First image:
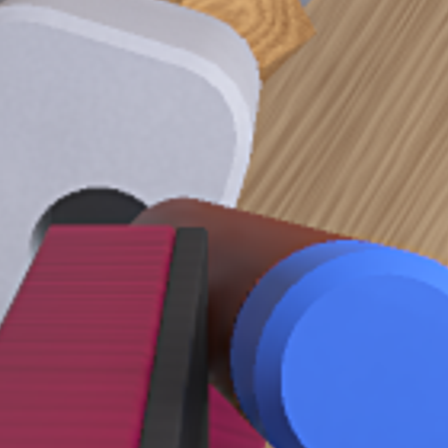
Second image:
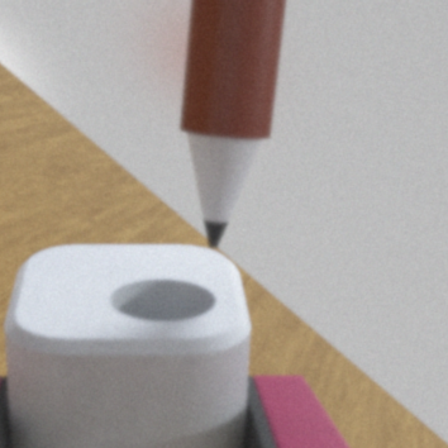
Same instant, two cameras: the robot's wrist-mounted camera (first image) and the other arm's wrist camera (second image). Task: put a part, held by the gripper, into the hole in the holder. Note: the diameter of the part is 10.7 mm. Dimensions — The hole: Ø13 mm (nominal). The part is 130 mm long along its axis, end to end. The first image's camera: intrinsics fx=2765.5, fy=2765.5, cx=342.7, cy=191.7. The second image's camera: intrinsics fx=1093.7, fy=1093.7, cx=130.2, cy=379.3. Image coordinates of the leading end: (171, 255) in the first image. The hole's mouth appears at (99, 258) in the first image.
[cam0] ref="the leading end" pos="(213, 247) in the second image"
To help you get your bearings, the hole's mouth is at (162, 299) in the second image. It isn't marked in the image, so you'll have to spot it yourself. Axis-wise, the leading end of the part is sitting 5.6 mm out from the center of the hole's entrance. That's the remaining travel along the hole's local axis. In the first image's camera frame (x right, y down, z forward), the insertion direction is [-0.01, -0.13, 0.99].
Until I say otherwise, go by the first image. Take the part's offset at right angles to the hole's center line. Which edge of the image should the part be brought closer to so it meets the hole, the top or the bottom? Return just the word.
bottom
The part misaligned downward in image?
No
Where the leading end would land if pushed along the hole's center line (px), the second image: (211, 289)
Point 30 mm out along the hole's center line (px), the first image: (71, 317)
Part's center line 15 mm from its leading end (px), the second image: (226, 121)
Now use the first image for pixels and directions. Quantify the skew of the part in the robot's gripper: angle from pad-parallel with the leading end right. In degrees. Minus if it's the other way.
-7
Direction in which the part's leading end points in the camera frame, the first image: [-0.13, -0.02, 0.99]
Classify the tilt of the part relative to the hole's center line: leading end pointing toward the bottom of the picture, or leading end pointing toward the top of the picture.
Down
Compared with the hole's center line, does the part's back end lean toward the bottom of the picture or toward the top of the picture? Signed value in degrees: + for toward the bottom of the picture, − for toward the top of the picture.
-7
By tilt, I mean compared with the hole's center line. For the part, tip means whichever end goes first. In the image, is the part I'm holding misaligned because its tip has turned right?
No
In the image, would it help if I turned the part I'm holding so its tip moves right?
Yes
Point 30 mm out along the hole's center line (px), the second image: (166, 45)
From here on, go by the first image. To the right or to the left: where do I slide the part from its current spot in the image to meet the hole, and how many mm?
To the left, 6.8 mm
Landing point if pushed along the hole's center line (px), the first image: (174, 245)
